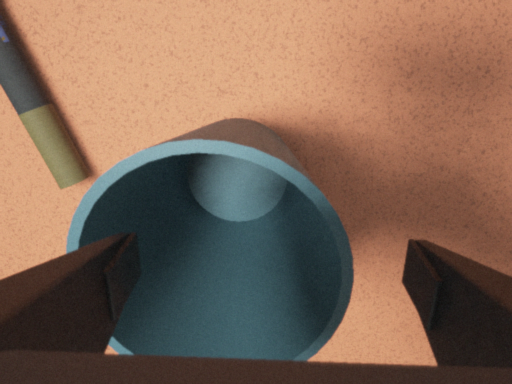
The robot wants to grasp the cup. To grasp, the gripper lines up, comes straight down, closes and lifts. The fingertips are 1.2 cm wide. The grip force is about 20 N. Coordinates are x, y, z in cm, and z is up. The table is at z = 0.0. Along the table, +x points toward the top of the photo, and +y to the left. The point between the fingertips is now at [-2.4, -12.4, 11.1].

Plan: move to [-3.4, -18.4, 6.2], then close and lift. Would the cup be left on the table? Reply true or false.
true

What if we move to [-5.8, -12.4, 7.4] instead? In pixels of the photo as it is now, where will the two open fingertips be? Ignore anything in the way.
[181, 282] and [359, 287]

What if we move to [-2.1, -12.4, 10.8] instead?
[142, 237] and [401, 243]

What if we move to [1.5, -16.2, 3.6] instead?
[286, 72] and [458, 73]

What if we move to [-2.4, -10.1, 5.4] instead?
[128, 178] and [297, 181]

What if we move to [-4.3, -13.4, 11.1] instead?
[184, 317] and [433, 325]

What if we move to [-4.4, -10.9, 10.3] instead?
[107, 298] and [334, 305]

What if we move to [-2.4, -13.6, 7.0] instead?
[212, 194] and [403, 197]
